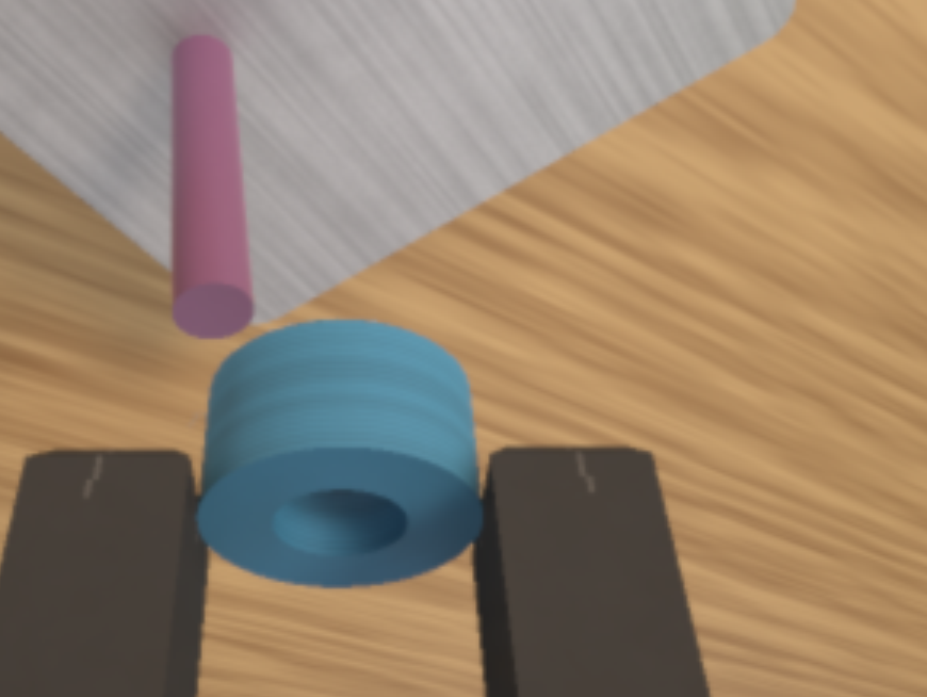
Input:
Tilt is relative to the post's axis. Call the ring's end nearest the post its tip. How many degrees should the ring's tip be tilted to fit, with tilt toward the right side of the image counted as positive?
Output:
-6.9°
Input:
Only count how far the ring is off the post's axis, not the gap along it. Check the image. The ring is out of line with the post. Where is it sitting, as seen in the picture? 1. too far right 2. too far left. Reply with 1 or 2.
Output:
1
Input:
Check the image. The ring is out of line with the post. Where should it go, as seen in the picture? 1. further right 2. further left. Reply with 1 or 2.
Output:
2
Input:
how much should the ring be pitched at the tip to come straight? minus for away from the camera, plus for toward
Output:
-3.5°
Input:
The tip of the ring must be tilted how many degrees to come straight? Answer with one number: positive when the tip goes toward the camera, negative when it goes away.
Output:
-3.5°
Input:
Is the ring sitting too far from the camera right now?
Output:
No
